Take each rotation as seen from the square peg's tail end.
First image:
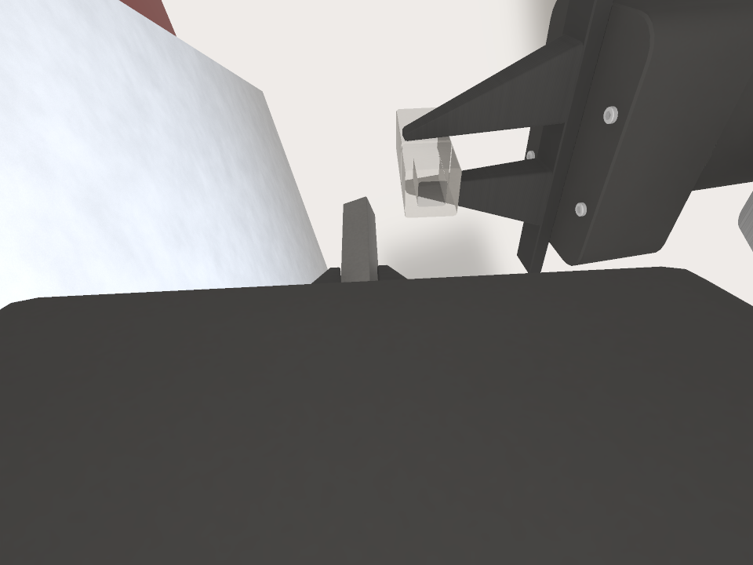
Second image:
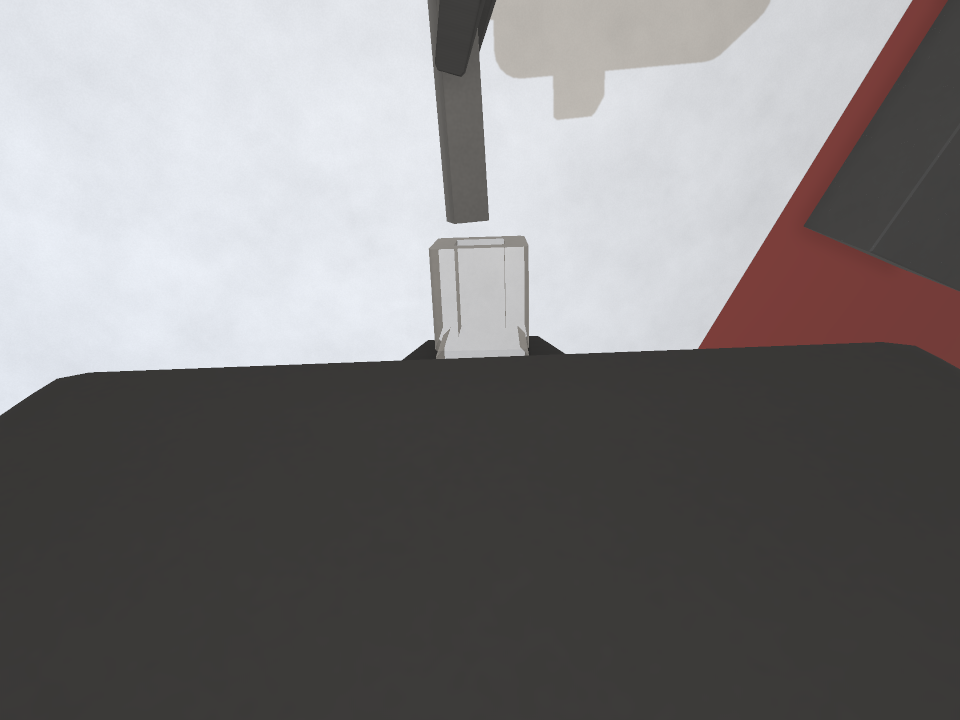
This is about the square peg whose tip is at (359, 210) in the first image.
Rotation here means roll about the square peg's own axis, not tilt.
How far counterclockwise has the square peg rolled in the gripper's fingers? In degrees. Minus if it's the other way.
20
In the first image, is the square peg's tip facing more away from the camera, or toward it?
away
